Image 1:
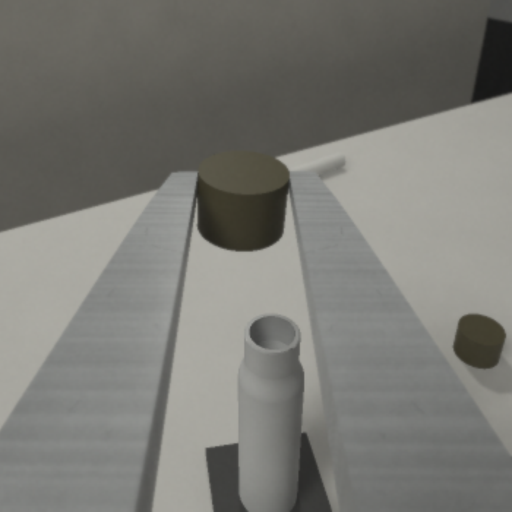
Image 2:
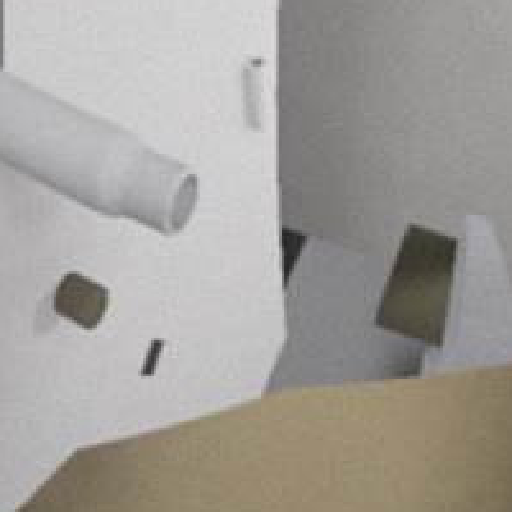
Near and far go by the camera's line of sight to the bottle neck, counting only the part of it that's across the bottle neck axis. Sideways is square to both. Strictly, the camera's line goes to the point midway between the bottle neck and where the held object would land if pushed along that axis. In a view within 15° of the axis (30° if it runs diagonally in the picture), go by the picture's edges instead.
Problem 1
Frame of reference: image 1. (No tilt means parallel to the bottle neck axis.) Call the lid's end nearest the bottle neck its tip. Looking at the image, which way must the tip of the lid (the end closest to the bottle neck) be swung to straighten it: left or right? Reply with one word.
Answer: right

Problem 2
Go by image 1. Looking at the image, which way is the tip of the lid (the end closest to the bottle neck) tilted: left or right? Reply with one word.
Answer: left

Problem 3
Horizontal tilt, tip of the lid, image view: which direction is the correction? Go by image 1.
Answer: Right

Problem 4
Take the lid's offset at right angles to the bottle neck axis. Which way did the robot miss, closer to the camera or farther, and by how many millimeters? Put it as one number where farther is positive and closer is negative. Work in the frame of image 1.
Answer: -22 mm

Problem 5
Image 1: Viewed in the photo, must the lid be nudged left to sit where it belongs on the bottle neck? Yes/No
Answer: No

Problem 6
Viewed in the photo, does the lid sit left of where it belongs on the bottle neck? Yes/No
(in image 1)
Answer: Yes

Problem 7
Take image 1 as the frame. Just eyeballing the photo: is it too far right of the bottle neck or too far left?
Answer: It's too far left.
